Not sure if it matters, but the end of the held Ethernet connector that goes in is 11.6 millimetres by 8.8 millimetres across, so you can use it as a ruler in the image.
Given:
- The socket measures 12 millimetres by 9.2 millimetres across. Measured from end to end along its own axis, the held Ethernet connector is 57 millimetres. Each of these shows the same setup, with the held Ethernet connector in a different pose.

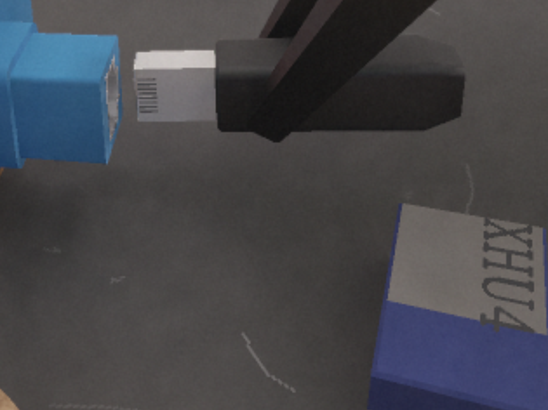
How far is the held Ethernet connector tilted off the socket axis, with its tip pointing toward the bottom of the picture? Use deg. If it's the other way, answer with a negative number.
4
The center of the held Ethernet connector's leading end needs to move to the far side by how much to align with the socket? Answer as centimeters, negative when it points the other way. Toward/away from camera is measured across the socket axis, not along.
-1.03

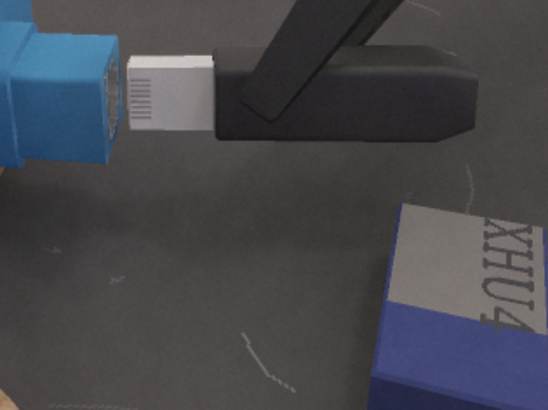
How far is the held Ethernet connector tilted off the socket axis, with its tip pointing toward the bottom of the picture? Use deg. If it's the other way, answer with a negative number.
3
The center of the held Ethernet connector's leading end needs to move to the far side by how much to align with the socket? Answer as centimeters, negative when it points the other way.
0.11

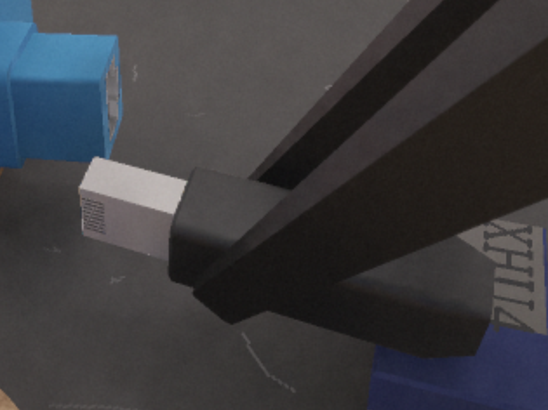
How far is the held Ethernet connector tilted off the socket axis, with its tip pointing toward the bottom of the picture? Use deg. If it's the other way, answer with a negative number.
-10
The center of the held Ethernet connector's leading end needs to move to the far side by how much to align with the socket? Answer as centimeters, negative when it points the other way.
2.16
